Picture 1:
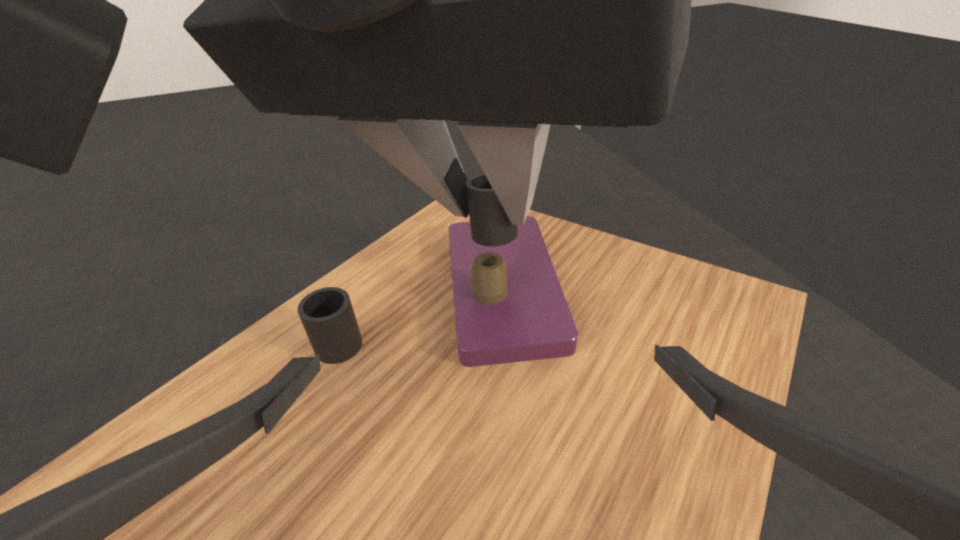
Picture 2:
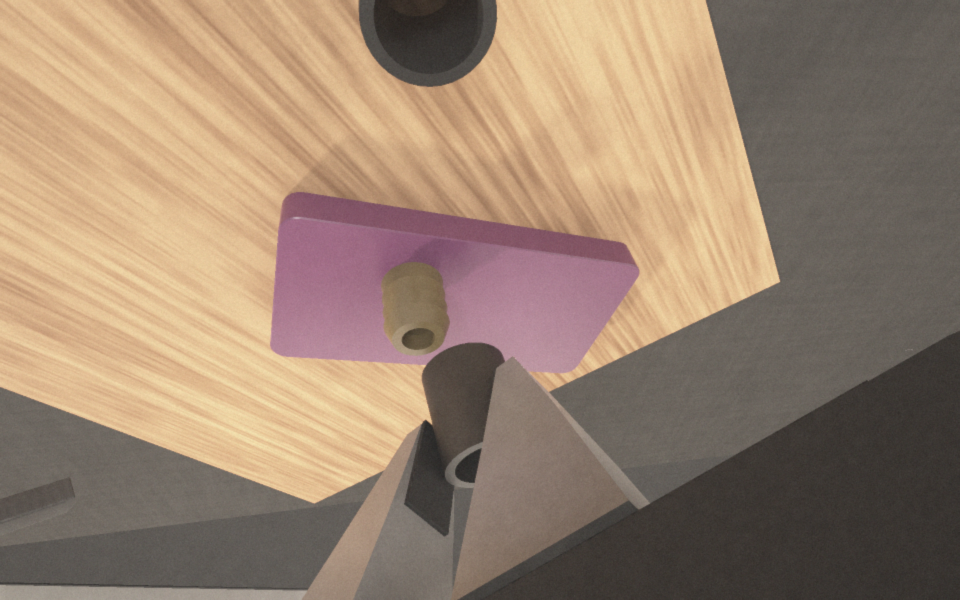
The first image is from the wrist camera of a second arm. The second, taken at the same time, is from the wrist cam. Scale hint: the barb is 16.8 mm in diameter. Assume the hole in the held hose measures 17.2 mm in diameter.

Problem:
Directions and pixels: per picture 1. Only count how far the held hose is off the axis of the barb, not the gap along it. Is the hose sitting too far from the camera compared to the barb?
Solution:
Yes
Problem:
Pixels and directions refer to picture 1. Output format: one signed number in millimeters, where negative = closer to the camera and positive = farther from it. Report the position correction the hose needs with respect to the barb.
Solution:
-12.5
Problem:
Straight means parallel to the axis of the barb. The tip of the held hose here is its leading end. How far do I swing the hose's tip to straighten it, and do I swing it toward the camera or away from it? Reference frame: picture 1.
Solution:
6°, away from the camera
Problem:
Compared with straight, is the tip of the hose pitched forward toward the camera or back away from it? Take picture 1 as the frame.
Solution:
The tip is pitched forward toward the camera.
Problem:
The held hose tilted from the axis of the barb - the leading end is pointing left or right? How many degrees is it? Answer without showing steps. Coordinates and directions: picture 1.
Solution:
right, 2°
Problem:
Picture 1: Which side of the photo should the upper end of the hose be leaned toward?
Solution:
The right.
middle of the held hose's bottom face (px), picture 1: [494, 235]
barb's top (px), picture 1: [488, 260]
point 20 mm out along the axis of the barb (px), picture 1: [486, 223]
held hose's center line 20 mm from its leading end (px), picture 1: [491, 195]
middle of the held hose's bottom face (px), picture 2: [463, 369]
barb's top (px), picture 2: [418, 339]
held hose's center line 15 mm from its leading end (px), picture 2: [478, 419]
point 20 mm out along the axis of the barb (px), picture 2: [426, 407]
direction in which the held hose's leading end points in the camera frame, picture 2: [-0.27, -0.71, 0.65]
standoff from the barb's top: 5.3 mm
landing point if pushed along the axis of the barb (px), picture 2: [460, 353]
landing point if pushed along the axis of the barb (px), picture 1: [494, 244]
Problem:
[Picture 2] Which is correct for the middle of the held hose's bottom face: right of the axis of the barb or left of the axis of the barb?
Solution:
right
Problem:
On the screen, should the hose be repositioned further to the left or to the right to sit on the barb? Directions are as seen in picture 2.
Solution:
It should be repositioned further to the left.
